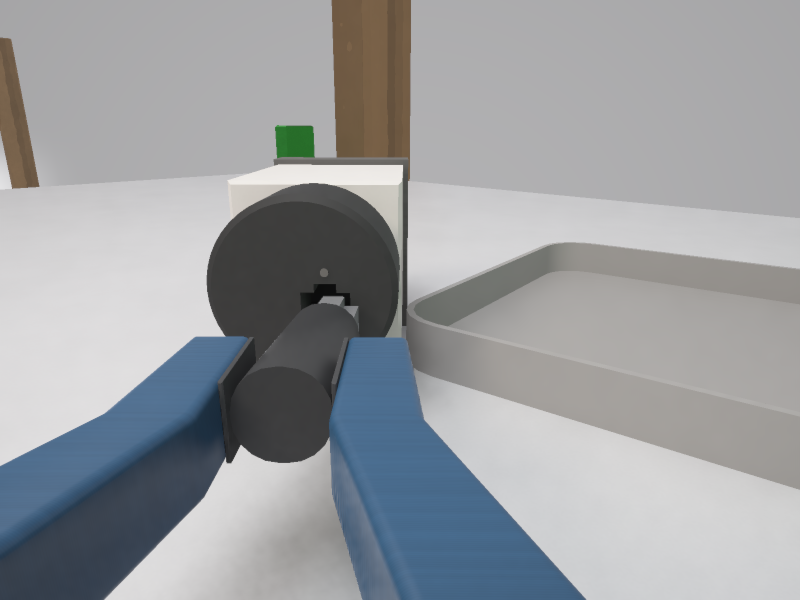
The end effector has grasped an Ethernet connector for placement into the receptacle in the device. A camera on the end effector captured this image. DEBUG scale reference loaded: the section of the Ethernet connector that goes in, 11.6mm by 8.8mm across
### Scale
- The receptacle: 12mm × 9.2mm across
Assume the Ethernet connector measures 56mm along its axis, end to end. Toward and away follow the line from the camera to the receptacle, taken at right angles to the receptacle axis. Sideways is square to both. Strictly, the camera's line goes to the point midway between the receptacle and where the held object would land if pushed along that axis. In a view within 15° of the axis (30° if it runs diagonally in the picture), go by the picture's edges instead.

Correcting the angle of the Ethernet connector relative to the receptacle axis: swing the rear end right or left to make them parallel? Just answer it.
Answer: Right
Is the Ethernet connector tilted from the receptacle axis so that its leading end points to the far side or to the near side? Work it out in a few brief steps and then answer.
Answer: If it were straight, the Ethernet connector would be seen about 21° from end-on
It's seen about 16° from end-on
Its rear end leans 21 - 16 = 5° to the near side, so its leading end points to the far side
So: Far side
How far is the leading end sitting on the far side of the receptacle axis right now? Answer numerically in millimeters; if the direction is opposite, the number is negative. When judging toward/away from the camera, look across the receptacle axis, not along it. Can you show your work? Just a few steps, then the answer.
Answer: Leading end at (334, 319), receptacle at (325, 306)
Gap along the axis ≈ 2.3 mm
Pushed straight in, it lands at (335, 315)
Its miss has a component of 4.9 px to the far side
Scale that way ≈ 3.89 px/mm
Offset = 4.9 / 3.89 = 1.3 mm
So: 1.3
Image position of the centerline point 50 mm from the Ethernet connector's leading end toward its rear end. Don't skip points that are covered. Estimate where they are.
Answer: (291, 398)
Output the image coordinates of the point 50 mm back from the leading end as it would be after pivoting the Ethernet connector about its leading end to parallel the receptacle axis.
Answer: (293, 429)
